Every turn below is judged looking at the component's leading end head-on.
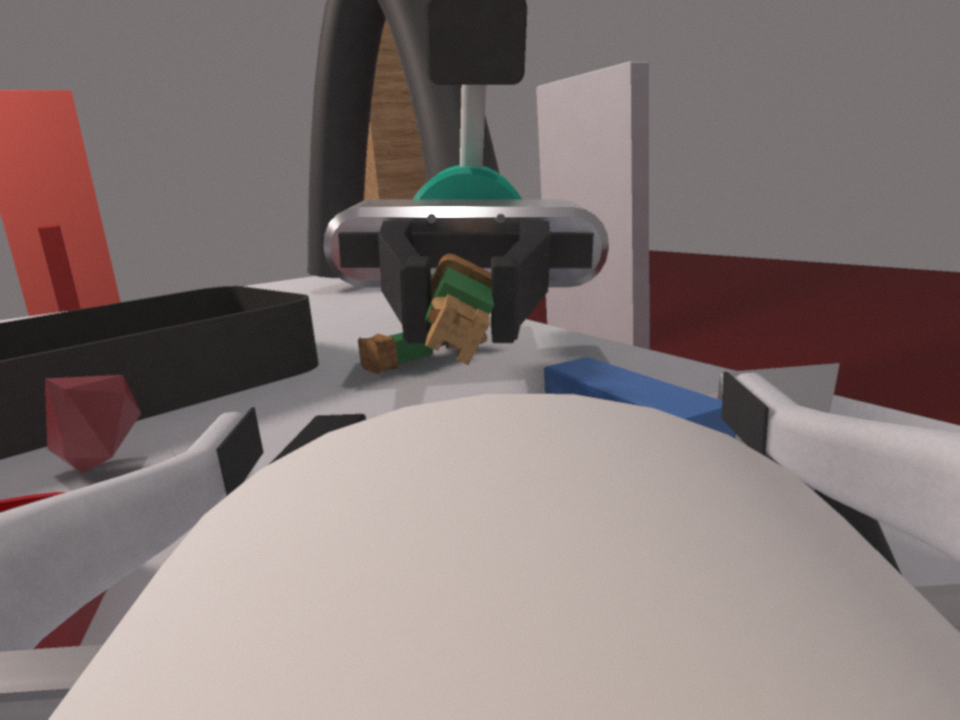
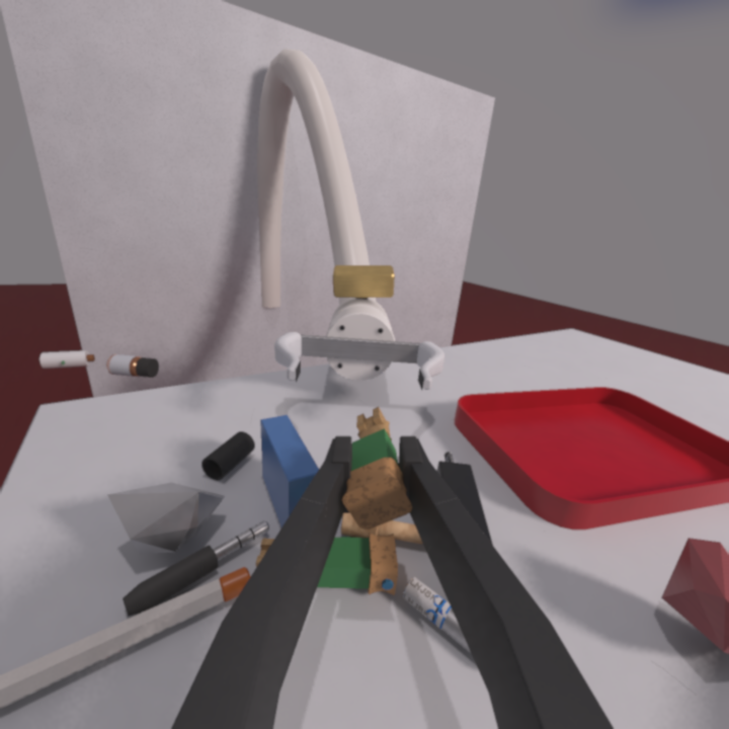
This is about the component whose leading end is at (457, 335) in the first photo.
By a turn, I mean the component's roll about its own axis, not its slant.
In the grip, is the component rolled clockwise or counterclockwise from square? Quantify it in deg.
clockwise, 26 degrees
